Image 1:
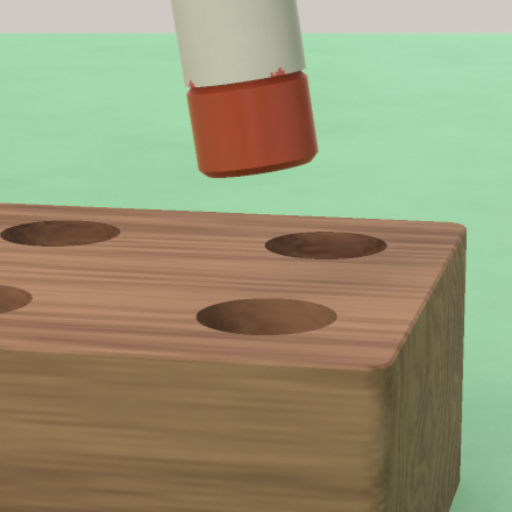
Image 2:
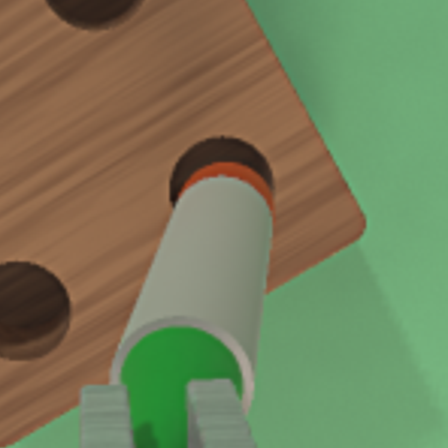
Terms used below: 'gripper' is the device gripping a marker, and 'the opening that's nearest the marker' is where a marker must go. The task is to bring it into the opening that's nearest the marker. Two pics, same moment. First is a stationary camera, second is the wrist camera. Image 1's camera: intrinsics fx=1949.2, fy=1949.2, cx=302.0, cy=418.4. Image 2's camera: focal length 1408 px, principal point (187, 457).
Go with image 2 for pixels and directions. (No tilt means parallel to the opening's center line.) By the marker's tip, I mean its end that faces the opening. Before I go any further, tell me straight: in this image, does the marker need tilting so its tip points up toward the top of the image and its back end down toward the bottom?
No

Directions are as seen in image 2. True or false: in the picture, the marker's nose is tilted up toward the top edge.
True

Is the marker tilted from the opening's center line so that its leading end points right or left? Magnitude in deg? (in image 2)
9° right

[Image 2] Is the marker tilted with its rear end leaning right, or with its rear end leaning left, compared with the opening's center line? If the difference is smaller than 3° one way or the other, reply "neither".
left
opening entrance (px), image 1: (266, 316)
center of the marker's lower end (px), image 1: (259, 167)
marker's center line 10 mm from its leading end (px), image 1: (247, 92)
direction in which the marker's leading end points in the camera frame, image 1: [0.15, 0.96, 0.24]
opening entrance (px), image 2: (221, 189)
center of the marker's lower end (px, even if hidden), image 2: (226, 209)
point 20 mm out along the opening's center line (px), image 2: (233, 210)
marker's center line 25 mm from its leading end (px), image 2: (216, 247)
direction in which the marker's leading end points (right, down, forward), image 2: [0.08, -0.39, 0.92]
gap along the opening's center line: 20.1 mm
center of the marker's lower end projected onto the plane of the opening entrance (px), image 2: (215, 188)
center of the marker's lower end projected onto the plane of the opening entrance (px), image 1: (260, 314)

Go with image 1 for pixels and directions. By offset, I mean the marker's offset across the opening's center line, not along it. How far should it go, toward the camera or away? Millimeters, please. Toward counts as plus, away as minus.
+1.0 mm
